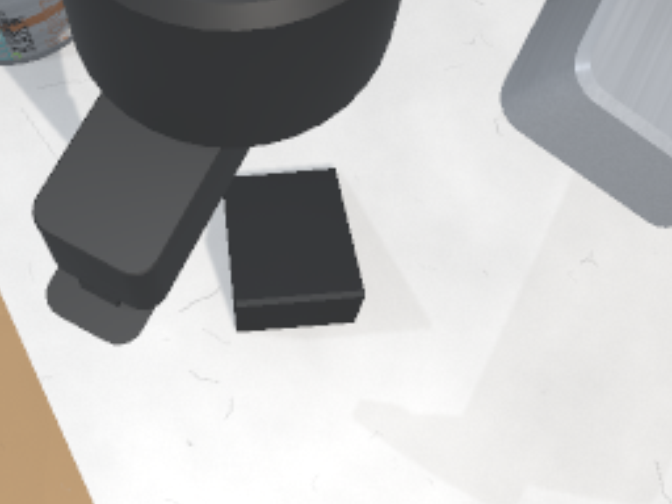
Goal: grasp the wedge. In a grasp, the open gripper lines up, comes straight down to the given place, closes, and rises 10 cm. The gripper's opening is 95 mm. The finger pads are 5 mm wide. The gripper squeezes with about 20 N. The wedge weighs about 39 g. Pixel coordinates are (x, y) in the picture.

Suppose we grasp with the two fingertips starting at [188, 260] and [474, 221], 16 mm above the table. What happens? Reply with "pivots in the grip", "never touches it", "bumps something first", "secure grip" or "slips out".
secure grip
